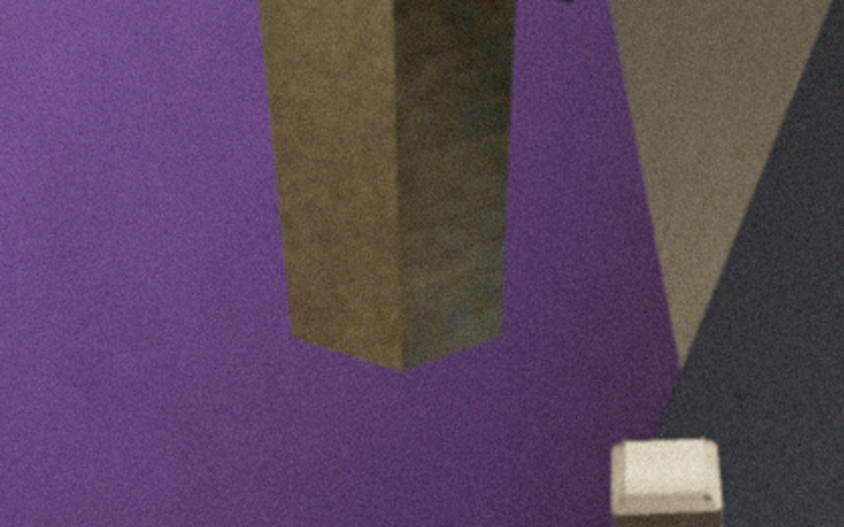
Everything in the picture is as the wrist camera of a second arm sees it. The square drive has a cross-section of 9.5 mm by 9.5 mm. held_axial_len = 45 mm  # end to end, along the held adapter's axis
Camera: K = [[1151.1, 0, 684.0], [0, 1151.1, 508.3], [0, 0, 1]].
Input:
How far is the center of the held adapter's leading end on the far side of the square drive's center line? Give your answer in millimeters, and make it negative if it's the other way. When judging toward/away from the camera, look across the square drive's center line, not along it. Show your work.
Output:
Leading end at [395, 306], square drive at [664, 465]
Gap along the axis ≈ 2.8 mm
Pushed straight on, it lands at [400, 330]
Its miss has a component of 165.5 px away from the camera
Scale that way ≈ 6.14 px/mm
Offset = 165.5 / 6.14 = 27.0 mm
Final answer: 27.0

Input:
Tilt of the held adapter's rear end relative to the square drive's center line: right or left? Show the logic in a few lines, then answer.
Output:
Leading end at [395, 306]
20 mm back along its center line: [390, 117]
If it were straight, that would be at [354, 113]
The difference has a component of 36.1 px right
At about 11.42 px/mm, that's 36.1 / 11.42 = 3.2 mm
Its rear end leans asin(3.2 / 20) = 9° that way, so its leading end points left
Final answer: Right

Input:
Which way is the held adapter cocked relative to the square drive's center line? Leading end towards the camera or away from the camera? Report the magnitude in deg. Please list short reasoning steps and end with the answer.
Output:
If it were straight, the held adapter would be seen about 59° from end-on
It's seen about 56° from end-on
Its rear end leans 59 - 56 = 3° towards the camera, so its leading end points away from the camera
Final answer: Away, 3°

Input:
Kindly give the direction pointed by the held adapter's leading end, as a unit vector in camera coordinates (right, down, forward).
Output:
[-0.15, 0.73, 0.67]

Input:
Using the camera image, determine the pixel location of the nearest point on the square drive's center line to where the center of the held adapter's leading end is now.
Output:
[663, 440]
